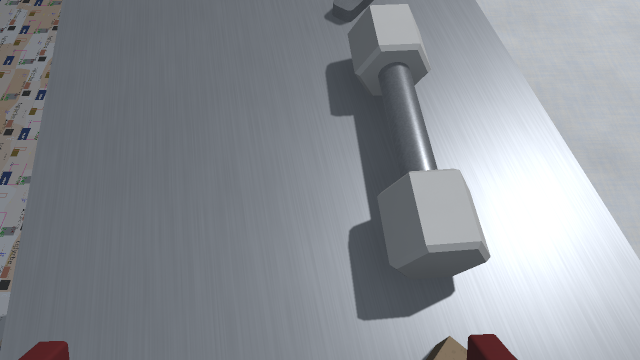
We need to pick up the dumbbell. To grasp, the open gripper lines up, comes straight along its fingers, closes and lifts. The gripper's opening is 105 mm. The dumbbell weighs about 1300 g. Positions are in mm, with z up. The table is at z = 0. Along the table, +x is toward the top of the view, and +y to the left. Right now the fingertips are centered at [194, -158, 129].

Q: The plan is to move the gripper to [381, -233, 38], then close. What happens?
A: It slips out of the fingers as they lift.

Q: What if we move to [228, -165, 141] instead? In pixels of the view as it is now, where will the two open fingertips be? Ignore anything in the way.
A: [112, 226] and [479, 223]

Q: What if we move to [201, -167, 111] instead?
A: [137, 345] and [471, 340]

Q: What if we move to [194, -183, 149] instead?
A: [139, 350] and [598, 342]

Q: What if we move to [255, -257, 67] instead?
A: [389, 242] and [606, 240]

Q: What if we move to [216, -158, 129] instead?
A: [93, 282] and [453, 278]
